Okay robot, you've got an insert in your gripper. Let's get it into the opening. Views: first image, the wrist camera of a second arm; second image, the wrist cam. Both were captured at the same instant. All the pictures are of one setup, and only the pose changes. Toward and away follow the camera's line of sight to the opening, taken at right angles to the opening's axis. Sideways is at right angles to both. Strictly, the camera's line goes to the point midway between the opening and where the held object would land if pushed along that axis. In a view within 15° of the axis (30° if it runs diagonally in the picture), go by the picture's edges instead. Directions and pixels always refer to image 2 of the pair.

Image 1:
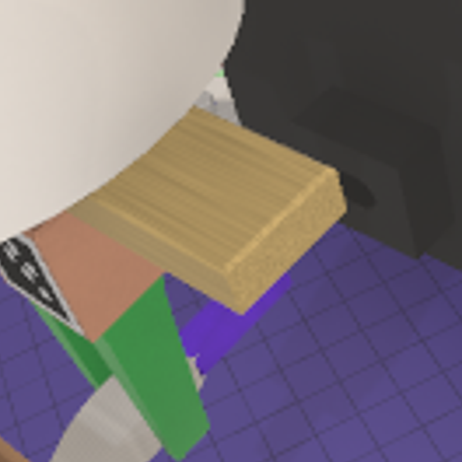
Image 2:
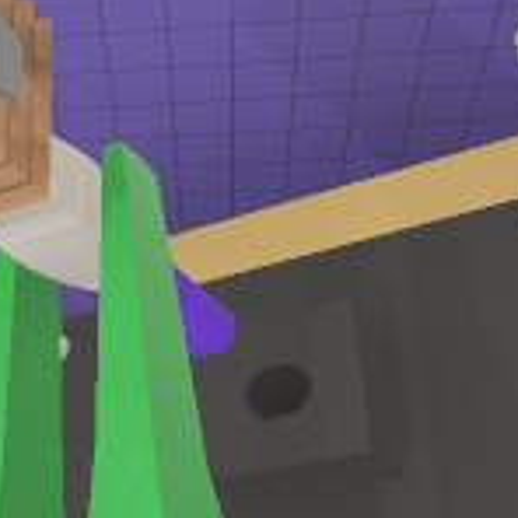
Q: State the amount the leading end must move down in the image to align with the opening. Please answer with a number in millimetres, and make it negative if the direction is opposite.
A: 0.0
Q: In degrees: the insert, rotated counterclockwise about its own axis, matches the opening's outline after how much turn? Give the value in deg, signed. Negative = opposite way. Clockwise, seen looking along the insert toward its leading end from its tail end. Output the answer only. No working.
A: 0
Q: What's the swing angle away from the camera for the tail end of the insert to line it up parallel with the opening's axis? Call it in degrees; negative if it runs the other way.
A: 0
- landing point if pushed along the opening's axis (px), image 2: x=276, y=389
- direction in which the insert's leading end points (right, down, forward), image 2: [0.55, 0.45, 0.70]

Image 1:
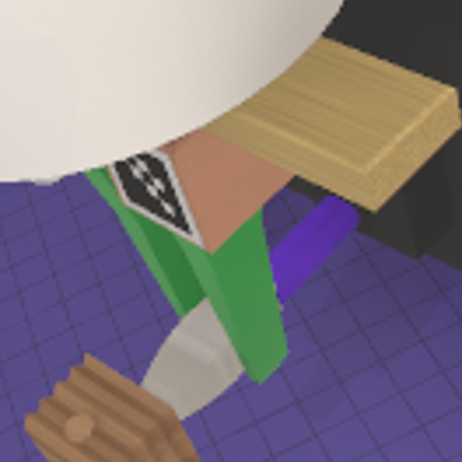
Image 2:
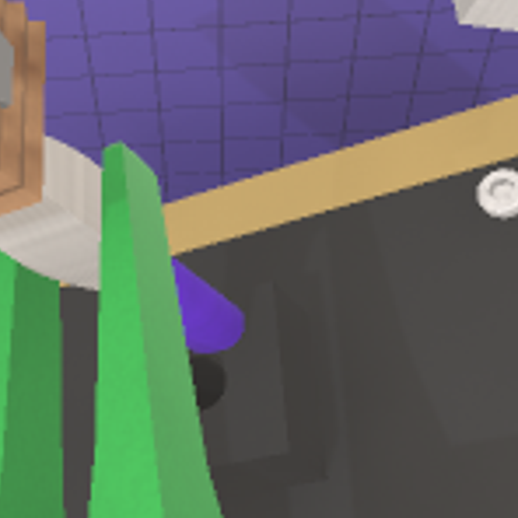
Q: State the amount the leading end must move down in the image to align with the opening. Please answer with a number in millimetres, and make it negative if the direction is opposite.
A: 6.9
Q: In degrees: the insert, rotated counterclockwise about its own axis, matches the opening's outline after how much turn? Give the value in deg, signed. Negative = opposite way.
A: 0
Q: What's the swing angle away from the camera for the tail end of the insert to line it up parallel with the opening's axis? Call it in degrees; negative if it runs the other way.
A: -1
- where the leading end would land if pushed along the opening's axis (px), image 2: x=216, y=330
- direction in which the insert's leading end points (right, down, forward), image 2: [0.58, 0.43, 0.69]

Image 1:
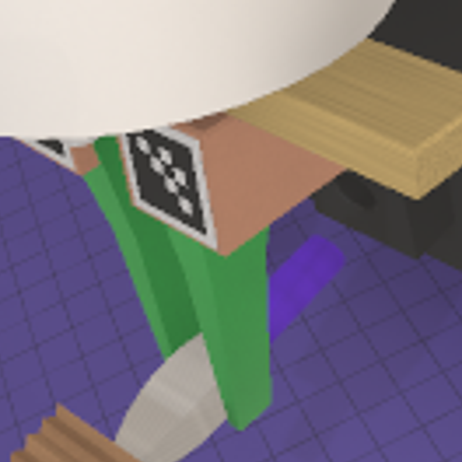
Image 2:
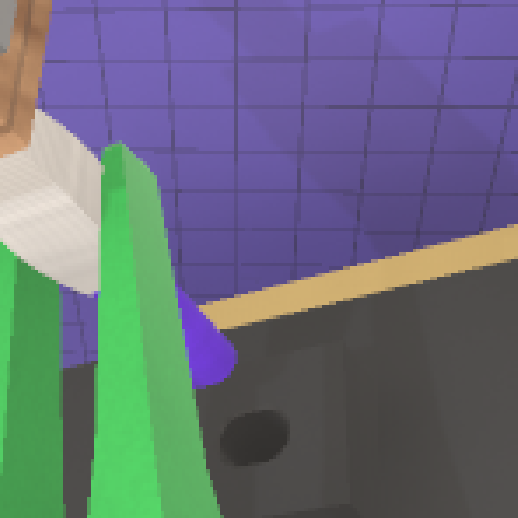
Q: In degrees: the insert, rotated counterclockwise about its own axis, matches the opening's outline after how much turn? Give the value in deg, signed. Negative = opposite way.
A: 0
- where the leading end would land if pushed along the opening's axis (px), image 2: x=243, y=404
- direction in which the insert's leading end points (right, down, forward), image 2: [0.55, 0.58, 0.59]

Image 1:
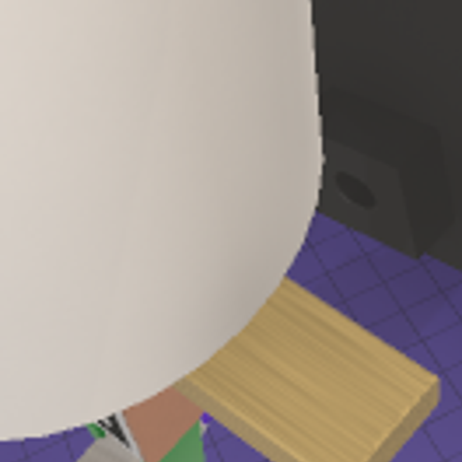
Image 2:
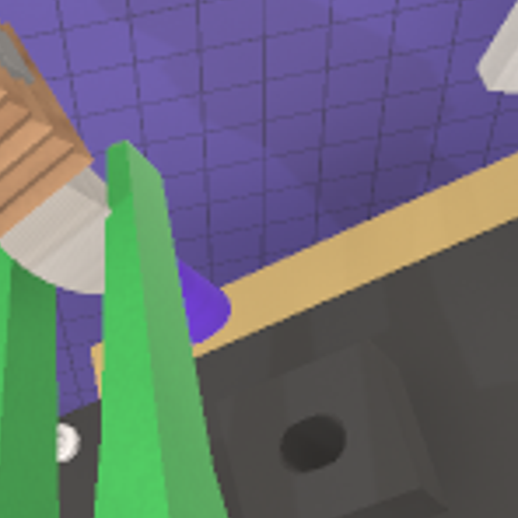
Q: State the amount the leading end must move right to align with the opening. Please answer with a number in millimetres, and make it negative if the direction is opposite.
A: 2.6
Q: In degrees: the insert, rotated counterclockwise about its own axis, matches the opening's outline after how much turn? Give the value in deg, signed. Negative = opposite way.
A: -15
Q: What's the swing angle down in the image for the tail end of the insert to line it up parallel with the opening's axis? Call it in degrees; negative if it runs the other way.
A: -5
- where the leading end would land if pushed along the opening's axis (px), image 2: x=284, y=383
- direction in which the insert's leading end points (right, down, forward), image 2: [0.53, 0.38, 0.76]
